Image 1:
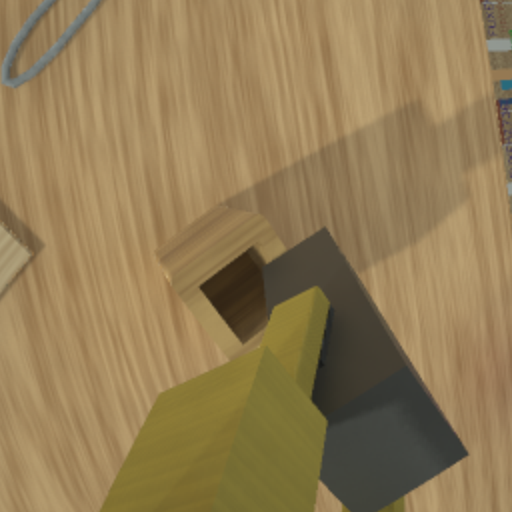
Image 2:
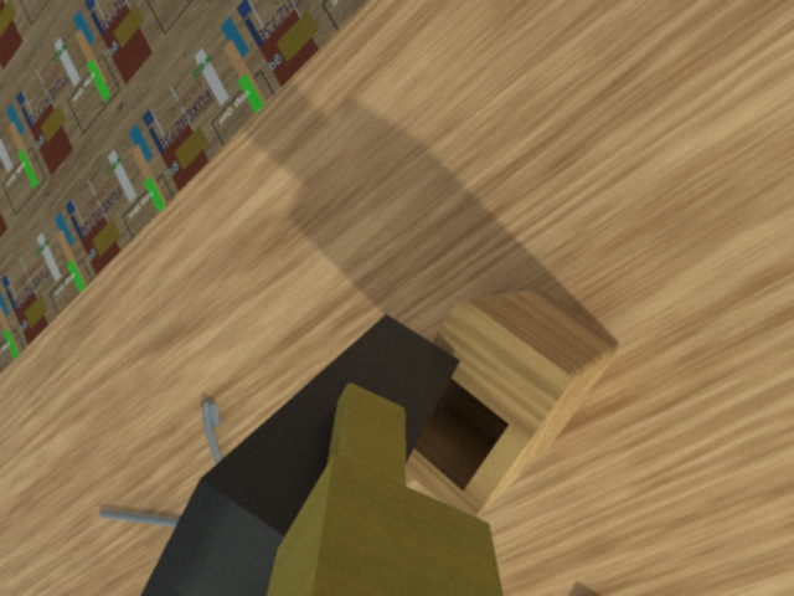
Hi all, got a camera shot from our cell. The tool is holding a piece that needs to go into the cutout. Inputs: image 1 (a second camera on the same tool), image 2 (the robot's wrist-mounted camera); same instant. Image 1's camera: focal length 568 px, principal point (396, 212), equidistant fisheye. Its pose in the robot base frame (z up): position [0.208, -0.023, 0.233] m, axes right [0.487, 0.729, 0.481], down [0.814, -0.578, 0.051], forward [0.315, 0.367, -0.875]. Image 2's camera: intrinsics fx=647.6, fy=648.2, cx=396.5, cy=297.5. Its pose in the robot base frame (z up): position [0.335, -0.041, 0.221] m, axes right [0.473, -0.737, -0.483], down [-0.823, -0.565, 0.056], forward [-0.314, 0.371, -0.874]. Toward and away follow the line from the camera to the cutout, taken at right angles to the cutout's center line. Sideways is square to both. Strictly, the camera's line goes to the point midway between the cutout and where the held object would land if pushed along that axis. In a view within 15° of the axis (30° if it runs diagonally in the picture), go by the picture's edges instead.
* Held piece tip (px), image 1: (313, 276)
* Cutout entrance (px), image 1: (250, 293)
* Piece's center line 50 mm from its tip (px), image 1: (340, 347)
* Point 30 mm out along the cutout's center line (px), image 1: (279, 315)
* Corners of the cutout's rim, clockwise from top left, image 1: (198, 286), (259, 240), (300, 299), (243, 345)
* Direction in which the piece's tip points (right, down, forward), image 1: [-0.25, -0.21, 0.94]
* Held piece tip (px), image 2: (402, 371)
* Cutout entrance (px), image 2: (451, 429)
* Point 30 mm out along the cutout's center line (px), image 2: (396, 461)
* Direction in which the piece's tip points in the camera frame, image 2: [0.25, -0.22, 0.94]
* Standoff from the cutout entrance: 5 mm
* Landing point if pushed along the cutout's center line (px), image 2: (411, 368)
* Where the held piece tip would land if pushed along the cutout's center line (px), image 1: (308, 273)

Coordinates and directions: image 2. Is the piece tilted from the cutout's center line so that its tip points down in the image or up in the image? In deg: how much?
Up, 14.3°

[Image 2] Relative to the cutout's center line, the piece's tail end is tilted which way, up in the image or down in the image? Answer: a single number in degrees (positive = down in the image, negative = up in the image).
14.3

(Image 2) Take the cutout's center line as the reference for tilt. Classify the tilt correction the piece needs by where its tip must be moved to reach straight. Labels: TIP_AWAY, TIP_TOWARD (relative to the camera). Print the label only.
TIP_TOWARD

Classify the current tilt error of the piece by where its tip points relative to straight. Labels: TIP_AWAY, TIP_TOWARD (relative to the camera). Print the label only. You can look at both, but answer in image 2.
TIP_AWAY

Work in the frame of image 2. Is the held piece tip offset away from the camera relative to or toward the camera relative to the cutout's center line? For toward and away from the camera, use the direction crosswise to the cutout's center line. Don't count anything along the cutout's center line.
Away

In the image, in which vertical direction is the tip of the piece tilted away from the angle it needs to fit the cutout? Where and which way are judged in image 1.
Up
